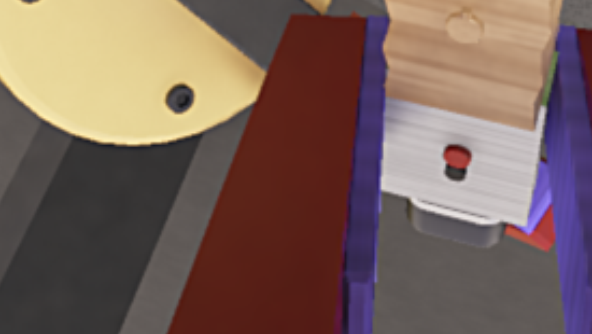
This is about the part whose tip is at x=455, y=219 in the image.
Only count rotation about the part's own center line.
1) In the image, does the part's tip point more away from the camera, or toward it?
away

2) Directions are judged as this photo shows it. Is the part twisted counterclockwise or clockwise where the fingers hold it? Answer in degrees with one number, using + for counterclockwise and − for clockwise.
-13
